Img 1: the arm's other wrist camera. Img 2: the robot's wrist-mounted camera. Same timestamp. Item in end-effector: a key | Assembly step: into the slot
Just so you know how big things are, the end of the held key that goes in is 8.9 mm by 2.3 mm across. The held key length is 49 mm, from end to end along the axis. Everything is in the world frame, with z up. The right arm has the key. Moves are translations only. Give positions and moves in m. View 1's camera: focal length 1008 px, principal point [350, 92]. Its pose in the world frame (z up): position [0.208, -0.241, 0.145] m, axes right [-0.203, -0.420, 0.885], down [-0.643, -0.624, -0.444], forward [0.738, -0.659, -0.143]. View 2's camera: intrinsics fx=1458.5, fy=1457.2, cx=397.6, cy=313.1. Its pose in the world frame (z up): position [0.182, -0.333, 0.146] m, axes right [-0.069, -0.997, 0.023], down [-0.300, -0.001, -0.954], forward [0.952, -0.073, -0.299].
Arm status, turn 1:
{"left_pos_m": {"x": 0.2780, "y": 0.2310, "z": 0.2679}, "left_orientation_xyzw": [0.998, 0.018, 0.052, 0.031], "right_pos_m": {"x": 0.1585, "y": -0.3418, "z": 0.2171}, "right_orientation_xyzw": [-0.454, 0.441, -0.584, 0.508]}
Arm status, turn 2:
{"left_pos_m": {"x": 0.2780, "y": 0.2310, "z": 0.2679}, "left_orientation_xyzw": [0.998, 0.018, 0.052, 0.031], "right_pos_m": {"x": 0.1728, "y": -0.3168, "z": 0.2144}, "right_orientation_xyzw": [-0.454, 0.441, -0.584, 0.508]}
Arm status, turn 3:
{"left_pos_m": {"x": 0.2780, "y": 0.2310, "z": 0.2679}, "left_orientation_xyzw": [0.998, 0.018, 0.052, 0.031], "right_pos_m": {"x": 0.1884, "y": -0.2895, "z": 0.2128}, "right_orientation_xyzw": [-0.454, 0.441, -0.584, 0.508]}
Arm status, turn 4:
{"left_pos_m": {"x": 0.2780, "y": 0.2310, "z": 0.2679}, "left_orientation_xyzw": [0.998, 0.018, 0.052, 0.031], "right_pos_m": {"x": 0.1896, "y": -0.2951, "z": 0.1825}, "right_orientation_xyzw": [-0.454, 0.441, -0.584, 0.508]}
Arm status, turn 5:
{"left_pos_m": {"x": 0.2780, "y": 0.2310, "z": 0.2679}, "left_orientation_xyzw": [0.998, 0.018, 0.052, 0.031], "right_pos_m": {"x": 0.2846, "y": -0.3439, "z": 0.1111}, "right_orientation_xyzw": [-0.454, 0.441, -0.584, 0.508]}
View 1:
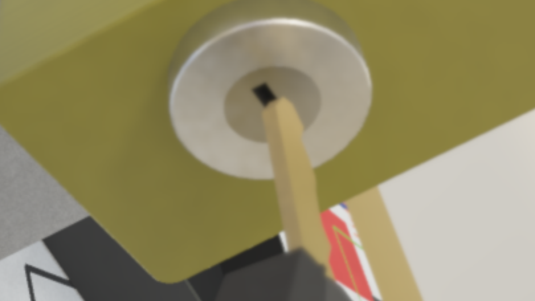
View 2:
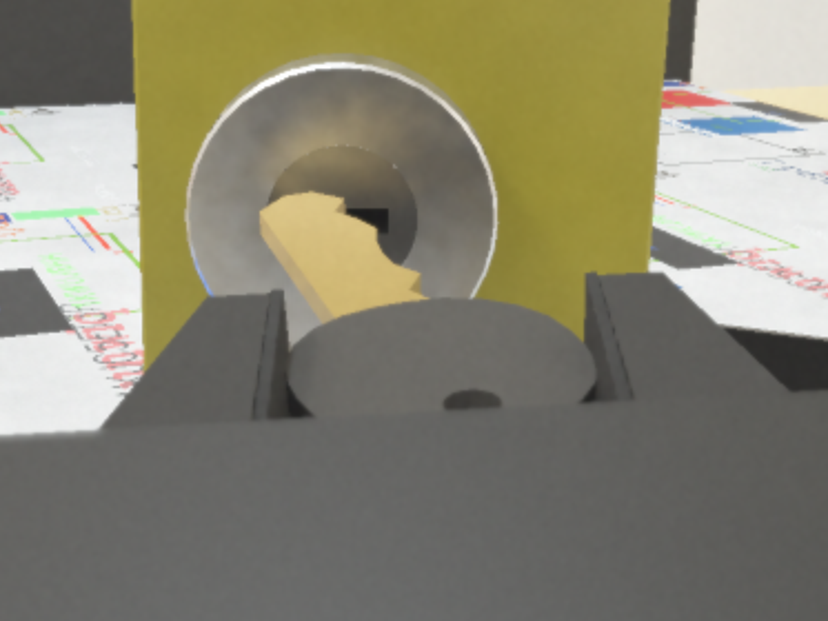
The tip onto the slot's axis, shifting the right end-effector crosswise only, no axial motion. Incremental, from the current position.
{"x": -0.0002, "y": -0.0040, "z": -0.0028}

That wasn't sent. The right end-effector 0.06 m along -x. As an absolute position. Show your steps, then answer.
Now at {"x": 0.2846, "y": -0.3439, "z": 0.1111}
Move by {"x": -0.0600, "y": 0.0000, "z": 0.0000}
x: 0.2846 - 0.0600 = 0.2246
y: -0.3439 + 0.0000 = -0.3439
z: 0.1111 + 0.0000 = 0.1111
So: {"x": 0.2246, "y": -0.3439, "z": 0.1111}

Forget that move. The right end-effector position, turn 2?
{"x": 0.1728, "y": -0.3168, "z": 0.2144}
